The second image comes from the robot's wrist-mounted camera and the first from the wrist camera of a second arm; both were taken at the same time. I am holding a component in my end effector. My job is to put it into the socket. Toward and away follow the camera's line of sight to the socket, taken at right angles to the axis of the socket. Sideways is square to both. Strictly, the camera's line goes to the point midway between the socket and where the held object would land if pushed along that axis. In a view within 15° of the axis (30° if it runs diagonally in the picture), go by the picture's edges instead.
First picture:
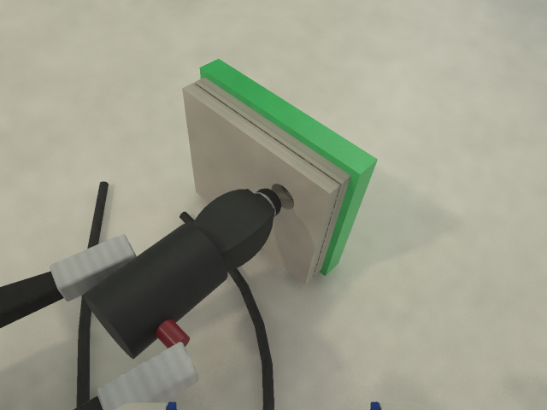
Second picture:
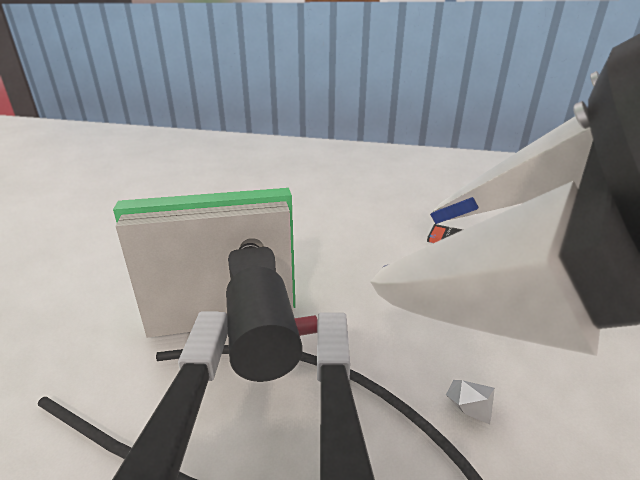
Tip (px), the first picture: [271, 199]
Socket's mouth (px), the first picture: [282, 196]
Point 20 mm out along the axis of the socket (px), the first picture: [243, 227]
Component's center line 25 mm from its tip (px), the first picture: [221, 238]
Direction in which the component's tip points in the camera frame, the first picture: [0.67, -0.53, 0.53]
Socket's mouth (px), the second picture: [251, 248]
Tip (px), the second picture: [249, 252]
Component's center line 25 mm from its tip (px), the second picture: [254, 281]
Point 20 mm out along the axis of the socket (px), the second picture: [254, 272]
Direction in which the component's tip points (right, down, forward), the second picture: [-0.23, -0.44, 0.87]
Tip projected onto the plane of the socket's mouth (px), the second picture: [248, 247]
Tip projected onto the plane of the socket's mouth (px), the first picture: [280, 193]

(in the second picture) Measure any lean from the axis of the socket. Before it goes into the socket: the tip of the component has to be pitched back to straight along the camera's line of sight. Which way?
Toward the lens

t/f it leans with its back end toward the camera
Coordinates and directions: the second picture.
true

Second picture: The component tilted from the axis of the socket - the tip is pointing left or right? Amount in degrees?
1 deg left

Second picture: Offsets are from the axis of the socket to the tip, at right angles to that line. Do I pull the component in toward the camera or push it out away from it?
Push it out away from the camera, 1.1 mm.
